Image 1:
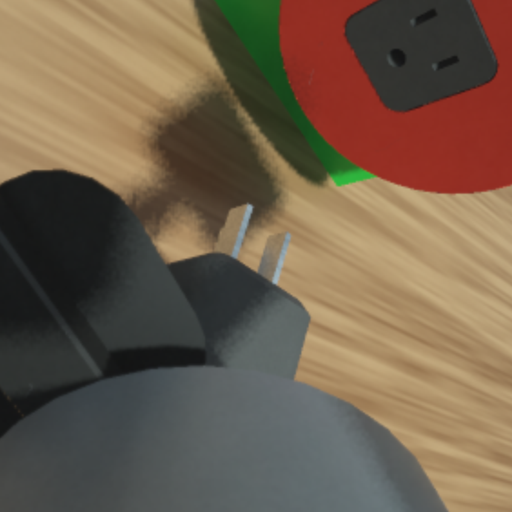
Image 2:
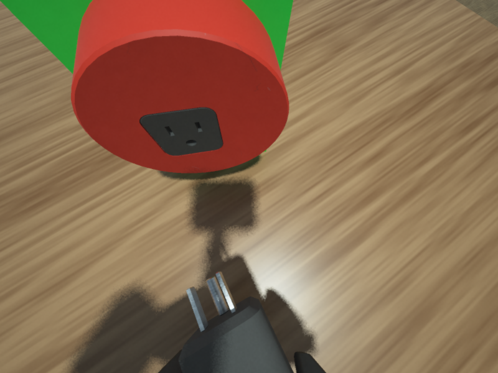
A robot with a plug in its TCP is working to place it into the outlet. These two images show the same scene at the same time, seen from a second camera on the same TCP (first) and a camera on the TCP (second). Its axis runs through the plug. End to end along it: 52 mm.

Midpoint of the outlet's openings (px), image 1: [416, 49]
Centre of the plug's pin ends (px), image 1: [246, 225]
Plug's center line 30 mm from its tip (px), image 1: [209, 342]
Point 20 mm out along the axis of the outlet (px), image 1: [382, 96]
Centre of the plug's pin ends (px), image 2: [207, 279]
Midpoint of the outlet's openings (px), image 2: [187, 135]
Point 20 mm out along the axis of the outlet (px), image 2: [191, 174]
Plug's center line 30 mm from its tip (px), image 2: [237, 354]
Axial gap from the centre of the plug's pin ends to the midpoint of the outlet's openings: 64.1 mm
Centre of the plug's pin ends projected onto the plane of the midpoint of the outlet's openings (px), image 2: [194, 151]
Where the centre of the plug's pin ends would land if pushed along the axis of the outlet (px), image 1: [368, 67]
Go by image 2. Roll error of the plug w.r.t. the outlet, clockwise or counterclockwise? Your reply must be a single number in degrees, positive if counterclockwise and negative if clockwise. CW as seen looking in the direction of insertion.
0
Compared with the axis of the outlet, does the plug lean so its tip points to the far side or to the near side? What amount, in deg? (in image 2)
Far side, 9°
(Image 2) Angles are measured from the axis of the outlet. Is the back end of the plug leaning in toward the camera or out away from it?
toward
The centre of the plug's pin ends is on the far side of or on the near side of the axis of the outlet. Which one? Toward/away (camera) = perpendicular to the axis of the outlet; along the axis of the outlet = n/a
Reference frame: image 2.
Far side
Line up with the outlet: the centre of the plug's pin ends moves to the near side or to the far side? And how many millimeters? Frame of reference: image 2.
Near side, 14.5 mm
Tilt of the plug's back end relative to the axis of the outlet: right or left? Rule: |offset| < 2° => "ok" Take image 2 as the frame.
Right
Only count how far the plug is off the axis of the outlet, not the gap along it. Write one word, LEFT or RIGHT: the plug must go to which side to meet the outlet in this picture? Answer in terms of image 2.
LEFT
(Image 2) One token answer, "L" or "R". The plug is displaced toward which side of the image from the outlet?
R
